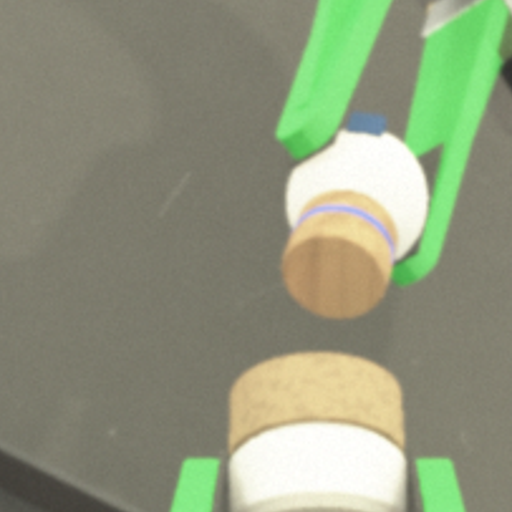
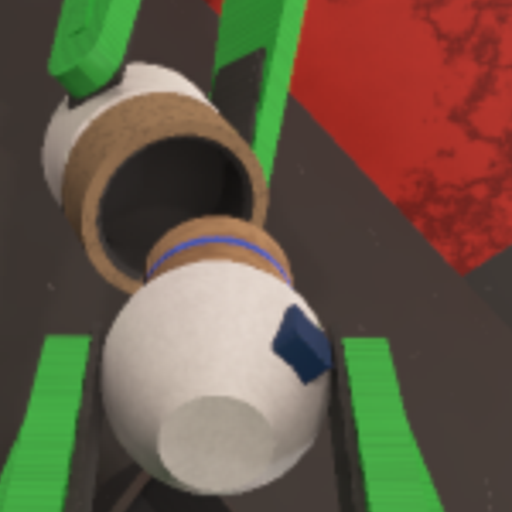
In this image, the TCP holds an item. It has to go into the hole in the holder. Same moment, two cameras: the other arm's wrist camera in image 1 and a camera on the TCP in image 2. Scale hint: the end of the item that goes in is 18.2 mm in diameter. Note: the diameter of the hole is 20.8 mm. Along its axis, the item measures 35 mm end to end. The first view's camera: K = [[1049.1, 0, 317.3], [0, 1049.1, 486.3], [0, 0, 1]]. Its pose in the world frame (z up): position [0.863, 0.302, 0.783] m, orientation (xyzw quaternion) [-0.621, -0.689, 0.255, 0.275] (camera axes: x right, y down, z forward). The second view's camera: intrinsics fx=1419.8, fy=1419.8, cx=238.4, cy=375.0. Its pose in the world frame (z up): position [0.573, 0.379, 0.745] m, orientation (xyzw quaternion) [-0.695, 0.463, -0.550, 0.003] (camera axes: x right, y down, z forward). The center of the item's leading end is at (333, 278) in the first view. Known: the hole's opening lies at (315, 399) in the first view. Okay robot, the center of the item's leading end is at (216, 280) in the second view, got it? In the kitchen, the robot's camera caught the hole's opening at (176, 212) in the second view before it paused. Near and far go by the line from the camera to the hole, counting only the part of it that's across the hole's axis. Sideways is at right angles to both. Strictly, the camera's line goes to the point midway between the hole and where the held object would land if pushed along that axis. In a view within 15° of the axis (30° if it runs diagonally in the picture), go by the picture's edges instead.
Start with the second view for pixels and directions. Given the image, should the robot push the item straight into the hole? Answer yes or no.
No. Tilt the item's tail end 16° to the right and 11° away from the viewer, pivoting on its tip. Shift the item 1 mm to the right and 3 mm away from the viewer. Then push it straight in.
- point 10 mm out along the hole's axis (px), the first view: (314, 346)
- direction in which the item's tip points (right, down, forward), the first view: [-0.20, 0.74, -0.64]
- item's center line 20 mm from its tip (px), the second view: (216, 365)
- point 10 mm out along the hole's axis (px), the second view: (199, 244)
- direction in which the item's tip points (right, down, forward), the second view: [-0.01, -0.53, 0.85]
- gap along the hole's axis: 24 mm
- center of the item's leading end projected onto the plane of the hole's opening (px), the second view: (159, 200)
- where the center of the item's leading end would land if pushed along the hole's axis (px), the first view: (336, 400)
